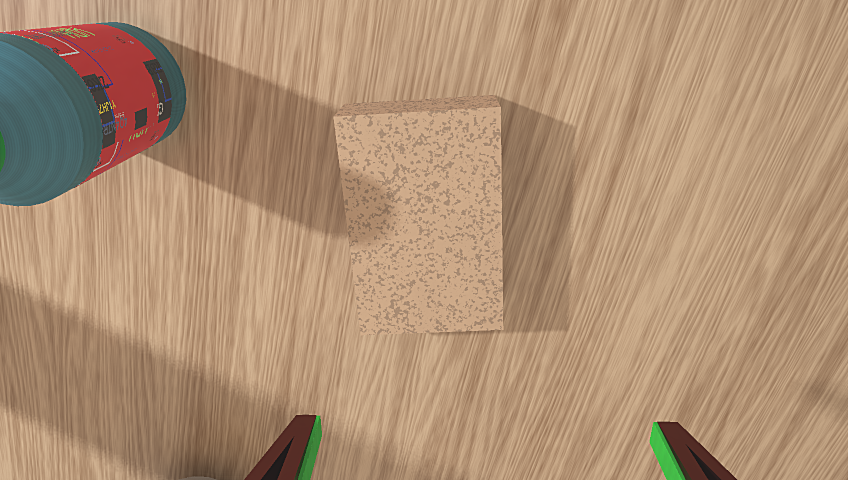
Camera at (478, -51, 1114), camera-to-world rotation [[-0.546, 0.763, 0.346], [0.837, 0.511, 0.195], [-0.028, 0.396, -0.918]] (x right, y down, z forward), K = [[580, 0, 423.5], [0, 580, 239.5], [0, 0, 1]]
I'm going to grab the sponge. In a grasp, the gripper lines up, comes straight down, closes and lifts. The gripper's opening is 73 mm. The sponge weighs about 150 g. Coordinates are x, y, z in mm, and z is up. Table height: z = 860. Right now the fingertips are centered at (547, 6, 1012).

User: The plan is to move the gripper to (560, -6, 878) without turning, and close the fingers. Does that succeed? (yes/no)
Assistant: yes
